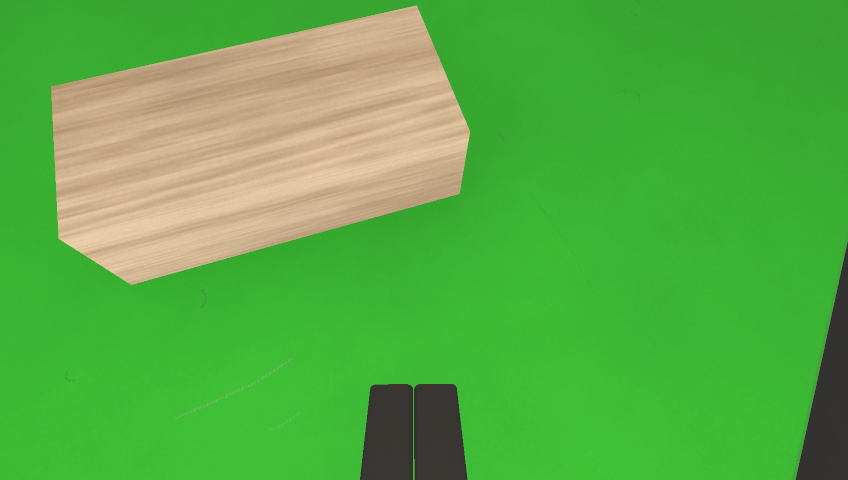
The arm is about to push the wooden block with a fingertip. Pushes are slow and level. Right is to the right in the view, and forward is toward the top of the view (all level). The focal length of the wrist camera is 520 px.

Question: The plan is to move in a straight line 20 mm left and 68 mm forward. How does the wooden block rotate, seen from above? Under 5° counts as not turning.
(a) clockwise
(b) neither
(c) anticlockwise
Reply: c

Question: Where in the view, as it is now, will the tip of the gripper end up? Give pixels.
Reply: (335, 125)

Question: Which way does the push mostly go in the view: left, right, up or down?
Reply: up

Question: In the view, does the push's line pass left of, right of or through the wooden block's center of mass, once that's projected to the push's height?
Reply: Right of it
